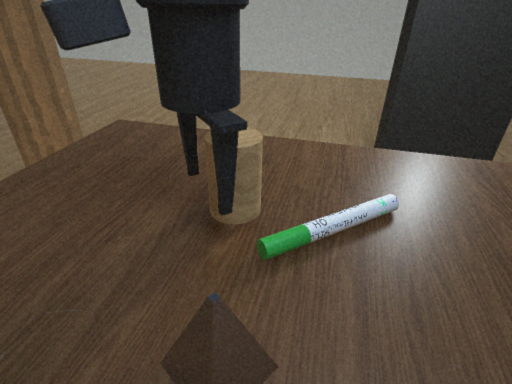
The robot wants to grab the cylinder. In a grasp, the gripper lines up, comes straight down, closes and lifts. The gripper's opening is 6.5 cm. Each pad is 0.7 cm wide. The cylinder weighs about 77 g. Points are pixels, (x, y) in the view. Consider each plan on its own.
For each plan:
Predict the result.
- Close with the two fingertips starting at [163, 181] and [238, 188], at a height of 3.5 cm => A finger hits the cylinder on the way in.
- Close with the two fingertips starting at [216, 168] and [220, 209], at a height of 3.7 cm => A finger hits the cylinder on the way in.
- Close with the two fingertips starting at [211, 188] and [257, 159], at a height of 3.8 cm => It's held firmly, and lifts cleanly.
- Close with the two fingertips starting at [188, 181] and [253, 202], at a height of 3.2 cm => It slips out as the fingers close.
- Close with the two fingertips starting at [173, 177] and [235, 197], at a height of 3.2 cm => A finger catches its edge, and pushes it aside.
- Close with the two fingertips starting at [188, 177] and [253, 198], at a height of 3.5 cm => It slips out as the fingers close.
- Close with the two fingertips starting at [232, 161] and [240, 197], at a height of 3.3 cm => It's held firmly, and lifts cleanly.
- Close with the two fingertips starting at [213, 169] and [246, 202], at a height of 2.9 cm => It's held firmly, and lifts cleanly.
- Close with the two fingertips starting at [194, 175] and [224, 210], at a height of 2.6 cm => It slips out as the fingers close.
